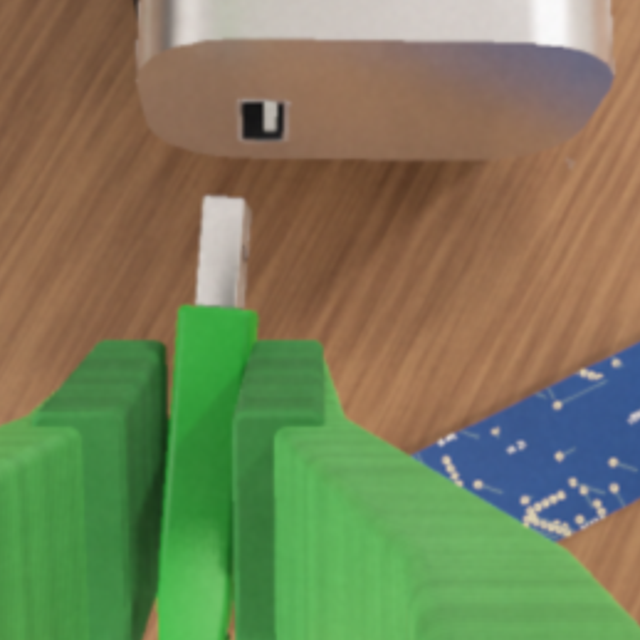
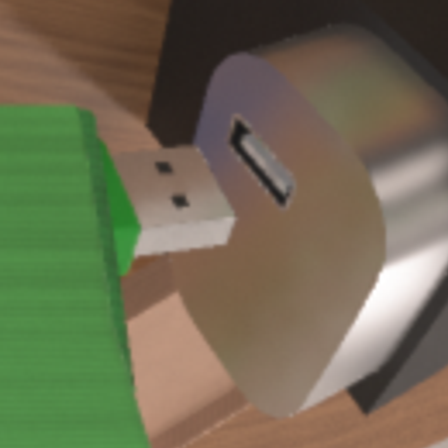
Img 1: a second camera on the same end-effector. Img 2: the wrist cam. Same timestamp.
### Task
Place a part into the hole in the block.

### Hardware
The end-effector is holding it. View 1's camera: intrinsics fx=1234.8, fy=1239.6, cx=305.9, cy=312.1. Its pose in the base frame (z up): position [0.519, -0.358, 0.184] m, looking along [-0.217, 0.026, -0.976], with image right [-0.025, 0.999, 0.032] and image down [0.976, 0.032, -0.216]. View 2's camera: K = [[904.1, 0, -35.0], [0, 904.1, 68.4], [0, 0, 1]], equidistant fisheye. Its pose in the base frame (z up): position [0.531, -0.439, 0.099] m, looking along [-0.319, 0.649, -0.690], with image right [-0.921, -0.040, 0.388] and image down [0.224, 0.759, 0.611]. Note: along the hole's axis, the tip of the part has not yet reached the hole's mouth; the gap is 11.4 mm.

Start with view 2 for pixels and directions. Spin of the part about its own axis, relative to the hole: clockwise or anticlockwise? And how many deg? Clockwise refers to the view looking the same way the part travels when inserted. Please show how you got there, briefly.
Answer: Across its tip, its midline runs from (193, 157) to (232, 231)
Matched to the hole, that would run from (194, 156) to (231, 232)
So it's rolled about 2° anticlockwise
So: anticlockwise, 2°
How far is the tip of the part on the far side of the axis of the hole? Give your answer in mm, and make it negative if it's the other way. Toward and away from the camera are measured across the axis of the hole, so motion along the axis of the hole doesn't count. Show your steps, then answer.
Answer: View 2: tip at (212, 193), hole at (260, 161)
View 1: tip at (228, 202), hole at (262, 121)
Let g be the gap along the axis, d the offset away from view 2's camera, and s the offset downward in view 2
s ≈ 1.5 mm
In view 2 it looks 6.4 mm out along the axis: 0.83 g + 0.55 d = 6.4
In view 1 it looks -3.8 mm across the axis (right is positive): 0.84 d + 0.55 s = -3.8
Solving: g = 11.4 mm, d = -5.5 mm
So: -5.5
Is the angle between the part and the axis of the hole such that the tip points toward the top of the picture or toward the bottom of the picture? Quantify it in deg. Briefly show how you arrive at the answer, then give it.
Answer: Tip at (212, 193)
10 mm back along its center line: (132, 202)
If it were straight, that would be at (138, 220)
The difference has a component of 19.2 px toward the top of the picture
At about 8.99 px/mm, that's 19.2 / 8.99 = 2.1 mm
Its tail end leans asin(2.1 / 10) = 12° that way, so its tip points toward the bottom of the picture
So: down, 12°
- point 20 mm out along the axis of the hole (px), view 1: (261, 285)
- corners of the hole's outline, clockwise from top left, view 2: (236, 115), (294, 182), (283, 209), (228, 143)
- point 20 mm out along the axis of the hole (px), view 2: (125, 211)
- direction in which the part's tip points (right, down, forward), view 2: [0.98, -0.06, 0.19]
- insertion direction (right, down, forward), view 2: [0.92, -0.24, 0.30]
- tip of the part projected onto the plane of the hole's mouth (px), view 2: (288, 164)
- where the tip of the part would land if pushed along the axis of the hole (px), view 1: (229, 107)
